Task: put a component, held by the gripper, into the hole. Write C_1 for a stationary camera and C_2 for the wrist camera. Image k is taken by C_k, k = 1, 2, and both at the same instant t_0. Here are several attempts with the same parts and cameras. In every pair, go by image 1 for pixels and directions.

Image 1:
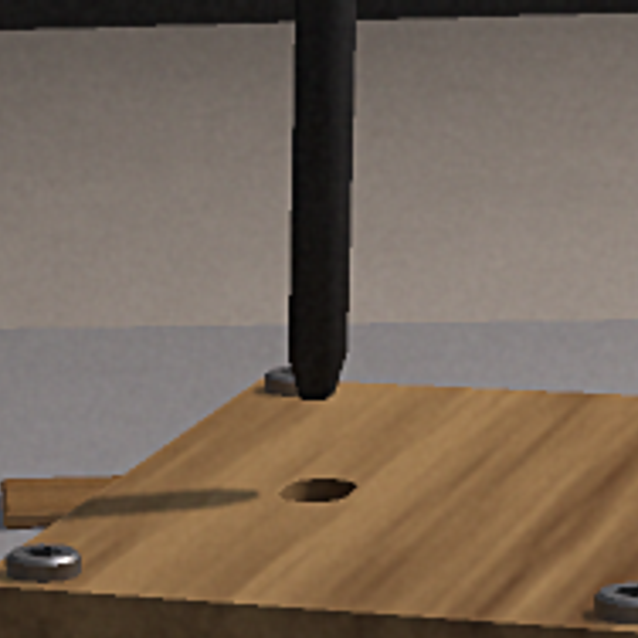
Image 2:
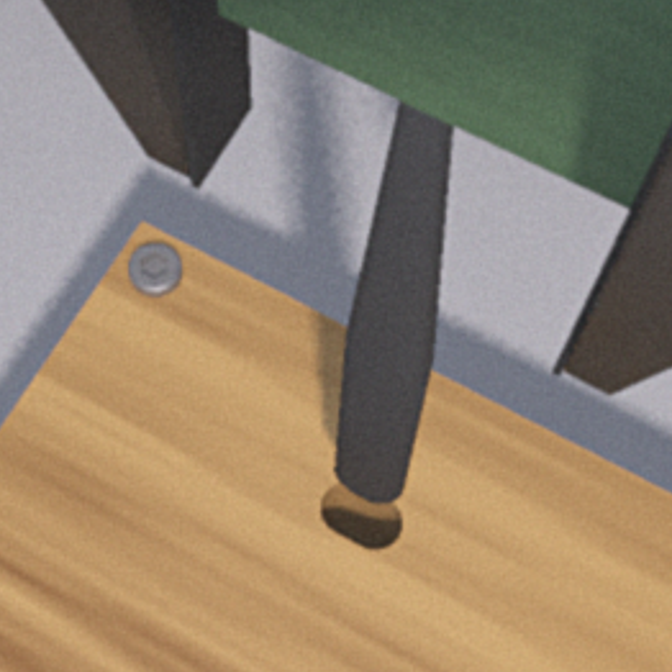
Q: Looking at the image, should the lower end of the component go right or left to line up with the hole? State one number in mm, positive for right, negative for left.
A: 0.3
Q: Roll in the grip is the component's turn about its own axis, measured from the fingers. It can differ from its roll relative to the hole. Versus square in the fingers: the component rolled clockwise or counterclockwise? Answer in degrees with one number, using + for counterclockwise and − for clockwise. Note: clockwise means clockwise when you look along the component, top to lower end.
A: 0
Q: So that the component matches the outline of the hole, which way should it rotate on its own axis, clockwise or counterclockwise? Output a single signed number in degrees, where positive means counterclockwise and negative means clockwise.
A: 0
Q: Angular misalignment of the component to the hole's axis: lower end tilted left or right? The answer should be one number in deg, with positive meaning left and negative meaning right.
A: 0
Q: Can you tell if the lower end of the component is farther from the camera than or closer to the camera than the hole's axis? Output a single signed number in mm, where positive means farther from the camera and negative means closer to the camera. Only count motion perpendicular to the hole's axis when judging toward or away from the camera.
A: 0.2
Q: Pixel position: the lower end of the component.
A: (317, 395)
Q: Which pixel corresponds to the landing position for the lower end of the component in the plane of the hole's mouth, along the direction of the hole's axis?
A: (314, 490)
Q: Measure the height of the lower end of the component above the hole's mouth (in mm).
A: 9.5 mm

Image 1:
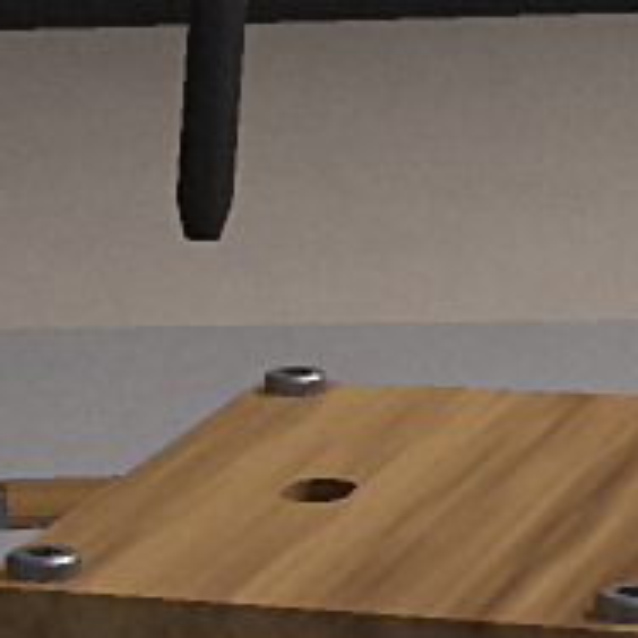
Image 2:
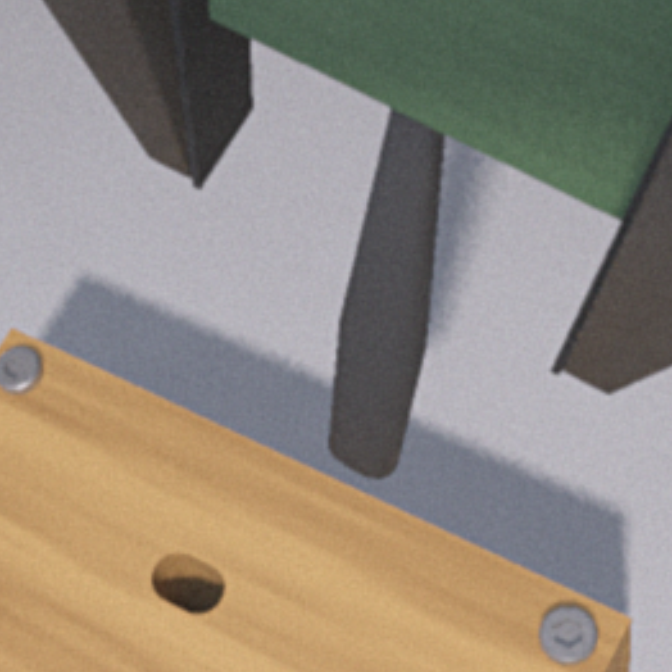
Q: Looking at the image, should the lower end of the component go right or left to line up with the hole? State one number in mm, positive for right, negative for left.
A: 12.1
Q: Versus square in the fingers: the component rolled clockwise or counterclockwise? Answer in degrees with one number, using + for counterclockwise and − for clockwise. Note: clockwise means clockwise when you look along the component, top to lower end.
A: 0
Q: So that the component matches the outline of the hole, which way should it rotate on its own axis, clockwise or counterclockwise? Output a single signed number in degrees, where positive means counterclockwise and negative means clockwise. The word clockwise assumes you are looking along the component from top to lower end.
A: 0
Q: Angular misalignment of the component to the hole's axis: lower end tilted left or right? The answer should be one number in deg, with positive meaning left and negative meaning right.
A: 3
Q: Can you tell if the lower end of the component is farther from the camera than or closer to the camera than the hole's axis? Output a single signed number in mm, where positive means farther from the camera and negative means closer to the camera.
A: 23.6
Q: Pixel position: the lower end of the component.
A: (201, 240)
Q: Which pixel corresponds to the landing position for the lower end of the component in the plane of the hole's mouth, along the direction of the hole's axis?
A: (199, 439)
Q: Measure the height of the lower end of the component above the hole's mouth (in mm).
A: 21.0 mm

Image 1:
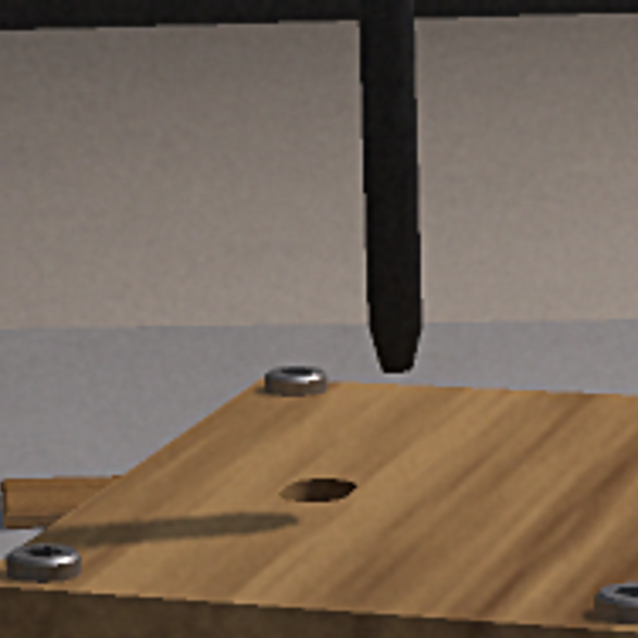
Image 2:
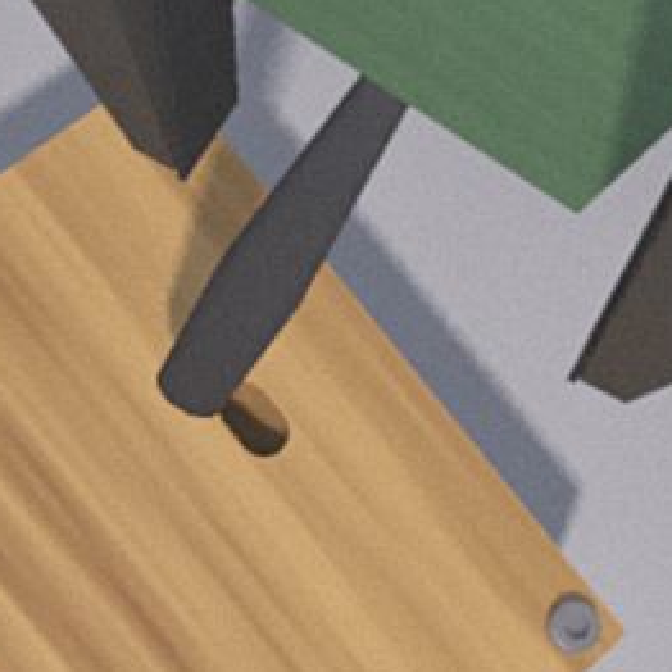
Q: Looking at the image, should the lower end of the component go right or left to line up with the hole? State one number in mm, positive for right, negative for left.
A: -7.2
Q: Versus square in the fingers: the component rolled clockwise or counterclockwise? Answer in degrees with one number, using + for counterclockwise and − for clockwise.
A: 1
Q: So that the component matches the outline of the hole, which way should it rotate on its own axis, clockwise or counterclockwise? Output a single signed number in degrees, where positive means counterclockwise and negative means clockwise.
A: -19
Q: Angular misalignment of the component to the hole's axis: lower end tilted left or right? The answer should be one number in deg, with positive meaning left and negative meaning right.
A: -3
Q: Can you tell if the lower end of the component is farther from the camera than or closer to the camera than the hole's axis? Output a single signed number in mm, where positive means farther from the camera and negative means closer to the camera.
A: -8.4
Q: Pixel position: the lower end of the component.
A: (396, 367)
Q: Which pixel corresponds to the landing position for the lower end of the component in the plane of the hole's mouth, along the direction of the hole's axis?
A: (391, 510)
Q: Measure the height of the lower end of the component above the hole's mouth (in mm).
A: 14.0 mm
